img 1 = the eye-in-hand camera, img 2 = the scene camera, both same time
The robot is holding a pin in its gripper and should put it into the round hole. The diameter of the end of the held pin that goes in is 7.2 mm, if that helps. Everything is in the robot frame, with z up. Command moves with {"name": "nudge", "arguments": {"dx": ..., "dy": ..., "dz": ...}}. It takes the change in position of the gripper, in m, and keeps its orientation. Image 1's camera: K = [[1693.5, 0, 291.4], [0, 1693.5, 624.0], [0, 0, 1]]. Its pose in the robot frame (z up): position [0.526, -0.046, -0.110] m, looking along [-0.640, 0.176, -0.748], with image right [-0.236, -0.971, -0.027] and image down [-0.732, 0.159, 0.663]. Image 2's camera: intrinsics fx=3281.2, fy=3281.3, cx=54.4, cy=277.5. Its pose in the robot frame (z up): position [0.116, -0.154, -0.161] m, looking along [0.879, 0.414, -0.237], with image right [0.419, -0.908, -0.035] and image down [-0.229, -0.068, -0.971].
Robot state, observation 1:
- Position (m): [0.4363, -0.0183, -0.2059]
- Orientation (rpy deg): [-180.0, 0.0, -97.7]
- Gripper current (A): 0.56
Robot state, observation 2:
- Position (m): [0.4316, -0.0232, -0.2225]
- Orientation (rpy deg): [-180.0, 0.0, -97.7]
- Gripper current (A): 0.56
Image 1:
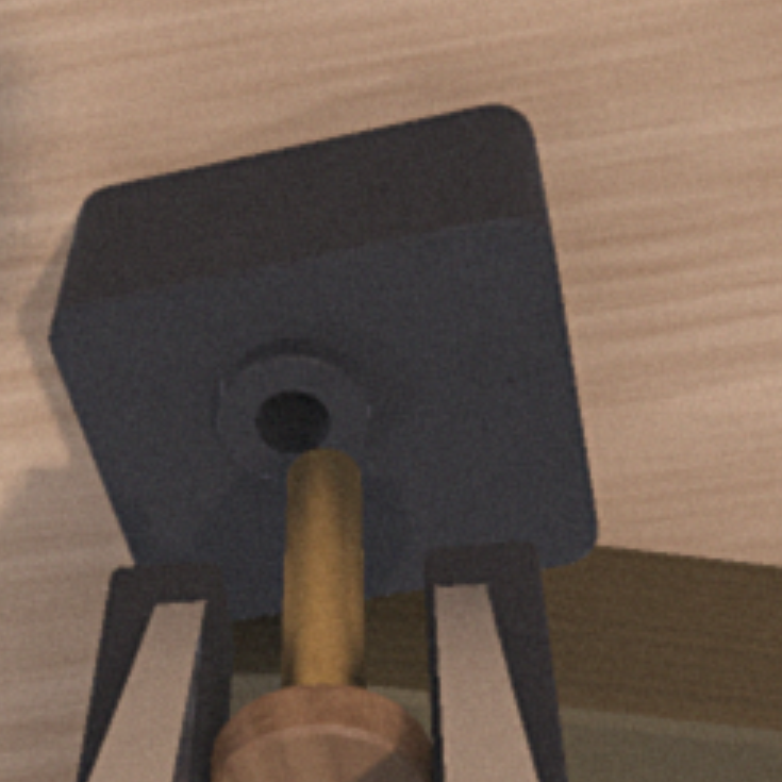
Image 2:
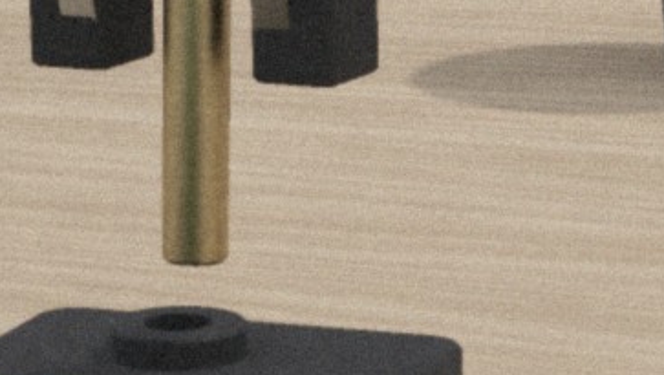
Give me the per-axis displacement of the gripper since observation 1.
[-0.0047, -0.0049, -0.0166]
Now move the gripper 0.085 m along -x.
{"name": "nudge", "arguments": {"dx": -0.0850, "dy": 0.0000, "dz": 0.0000}}
